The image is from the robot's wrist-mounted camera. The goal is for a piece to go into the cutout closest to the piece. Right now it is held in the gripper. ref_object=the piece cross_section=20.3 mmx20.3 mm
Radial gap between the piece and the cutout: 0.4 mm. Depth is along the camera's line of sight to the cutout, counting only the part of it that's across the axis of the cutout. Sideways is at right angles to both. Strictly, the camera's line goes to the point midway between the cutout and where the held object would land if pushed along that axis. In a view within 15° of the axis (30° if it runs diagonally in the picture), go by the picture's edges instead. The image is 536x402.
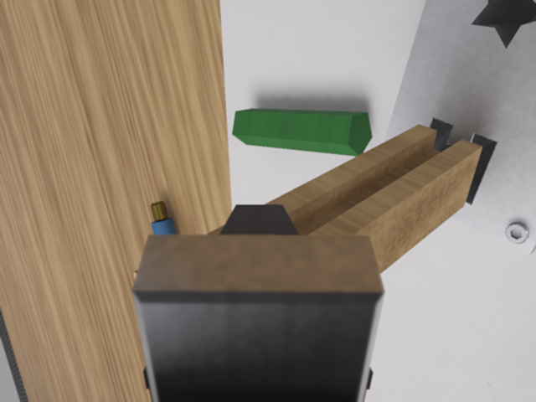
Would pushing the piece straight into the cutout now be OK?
No. Swing the piece's tail end 5° toward the top of the picture and 5° nearer to the camera, pivoting on its tip. Turn it 2° clockwise, as seen from its tail end. Then push it straight in.

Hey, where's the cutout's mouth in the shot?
[451, 160]

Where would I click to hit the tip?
[441, 165]

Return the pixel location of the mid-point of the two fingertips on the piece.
[259, 256]

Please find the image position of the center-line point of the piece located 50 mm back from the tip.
[344, 228]

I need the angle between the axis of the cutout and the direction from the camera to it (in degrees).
26°

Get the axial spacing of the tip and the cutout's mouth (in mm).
7.2 mm

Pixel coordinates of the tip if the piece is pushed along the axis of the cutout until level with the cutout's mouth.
[451, 160]
